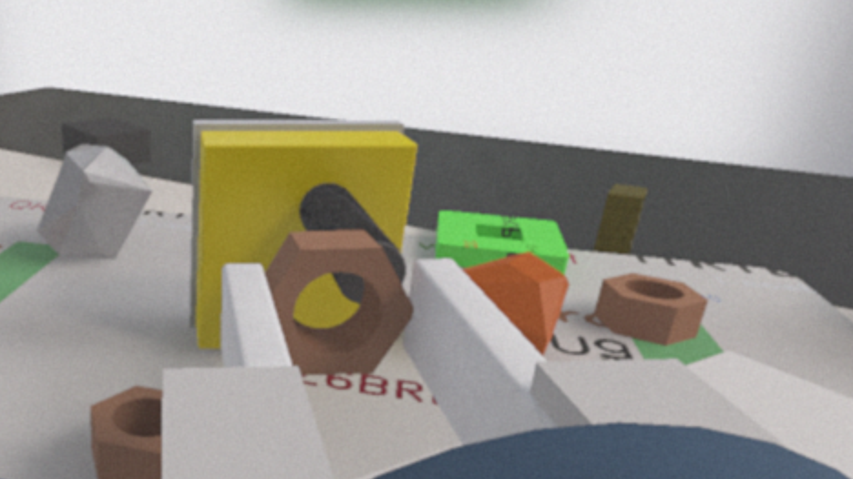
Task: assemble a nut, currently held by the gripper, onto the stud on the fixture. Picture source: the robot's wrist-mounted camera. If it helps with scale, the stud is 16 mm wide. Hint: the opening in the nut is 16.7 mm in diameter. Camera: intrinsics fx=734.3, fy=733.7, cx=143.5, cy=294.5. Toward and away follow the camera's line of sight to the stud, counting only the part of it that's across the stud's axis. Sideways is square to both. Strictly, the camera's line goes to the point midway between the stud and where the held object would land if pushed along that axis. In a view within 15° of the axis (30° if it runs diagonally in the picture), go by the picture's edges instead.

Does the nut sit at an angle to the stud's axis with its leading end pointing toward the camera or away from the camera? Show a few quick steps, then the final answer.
Leading end at (323, 290)
10 mm back along its center line: (333, 307)
If it were straight, that would be at (333, 310)
The difference has a component of 3.3 px toward the camera
At about 4.58 px/mm, that's 3.3 / 4.58 = 0.7 mm
Its tail end leans asin(0.7 / 10) = 4° that way, so its leading end points away from the camera
Answer: Away
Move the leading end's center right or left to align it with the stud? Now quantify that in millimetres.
10.4 mm right
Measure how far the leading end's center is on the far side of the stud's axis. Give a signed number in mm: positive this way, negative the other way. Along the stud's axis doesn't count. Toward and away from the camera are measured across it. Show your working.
Leading end at (323, 290), stud at (372, 274)
Gap along the axis ≈ 12.5 mm
Pushed straight on, it lands at (312, 268)
Its miss has a component of 35.0 px toward the camera
Scale that way ≈ 4.05 px/mm
Offset = 35.0 / 4.05 = 8.6 mm
Answer: -8.6
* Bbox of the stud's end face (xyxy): [339, 244, 405, 303]
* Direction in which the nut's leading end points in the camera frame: [0.03, -0.33, 0.94]
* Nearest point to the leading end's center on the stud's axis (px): (388, 297)
